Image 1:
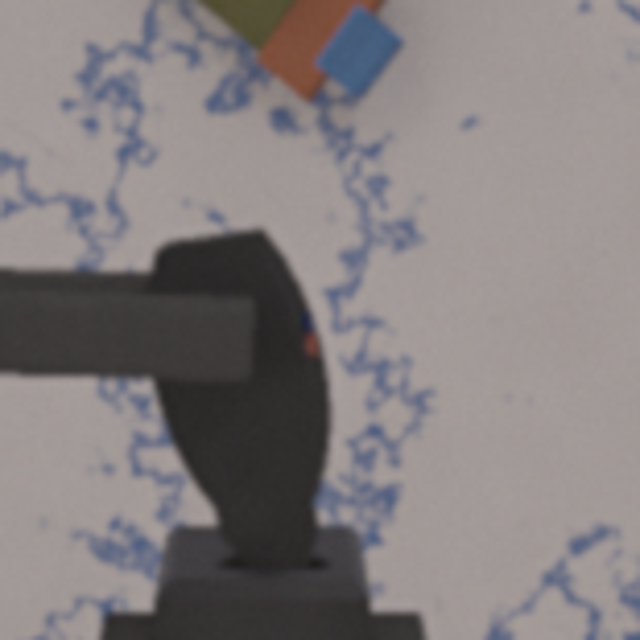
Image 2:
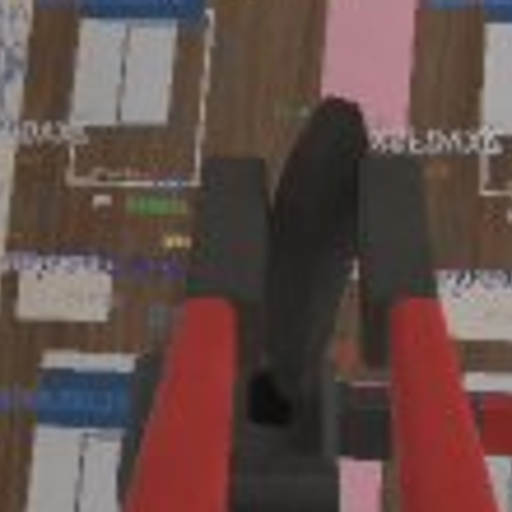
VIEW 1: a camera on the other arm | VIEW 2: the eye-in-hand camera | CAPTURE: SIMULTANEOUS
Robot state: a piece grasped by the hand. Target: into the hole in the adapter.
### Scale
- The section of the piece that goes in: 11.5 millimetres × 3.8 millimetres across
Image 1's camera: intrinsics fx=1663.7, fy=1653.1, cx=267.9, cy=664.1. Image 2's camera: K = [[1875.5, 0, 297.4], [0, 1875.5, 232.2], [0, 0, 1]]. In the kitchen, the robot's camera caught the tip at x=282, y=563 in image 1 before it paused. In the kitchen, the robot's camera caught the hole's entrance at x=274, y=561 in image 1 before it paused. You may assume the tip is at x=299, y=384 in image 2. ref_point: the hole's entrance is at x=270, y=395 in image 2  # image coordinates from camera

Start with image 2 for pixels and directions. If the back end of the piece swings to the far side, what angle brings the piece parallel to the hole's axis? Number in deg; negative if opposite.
12
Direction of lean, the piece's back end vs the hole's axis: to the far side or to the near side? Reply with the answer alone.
Near side
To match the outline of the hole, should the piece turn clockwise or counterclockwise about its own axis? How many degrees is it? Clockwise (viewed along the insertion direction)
Counterclockwise, 20°
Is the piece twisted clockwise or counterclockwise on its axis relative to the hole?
Clockwise
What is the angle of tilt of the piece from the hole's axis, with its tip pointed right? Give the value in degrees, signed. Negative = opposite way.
-4
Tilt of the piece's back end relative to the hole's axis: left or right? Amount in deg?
Right, 4°
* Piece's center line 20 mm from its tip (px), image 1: x=243, y=390
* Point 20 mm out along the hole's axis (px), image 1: x=274, y=384
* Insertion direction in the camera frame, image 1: [0.00, 0.93, 0.37]
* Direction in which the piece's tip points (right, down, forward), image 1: [0.21, 0.88, 0.43]
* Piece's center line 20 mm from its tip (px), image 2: x=313, y=249
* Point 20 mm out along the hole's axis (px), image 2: x=267, y=237
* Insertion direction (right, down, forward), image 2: [0.01, 0.88, 0.47]
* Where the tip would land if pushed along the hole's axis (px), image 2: x=299, y=391
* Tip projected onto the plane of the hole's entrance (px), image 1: x=281, y=571
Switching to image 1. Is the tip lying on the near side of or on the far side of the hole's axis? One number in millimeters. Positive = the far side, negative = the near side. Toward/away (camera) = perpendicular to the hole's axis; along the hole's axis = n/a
-3.3
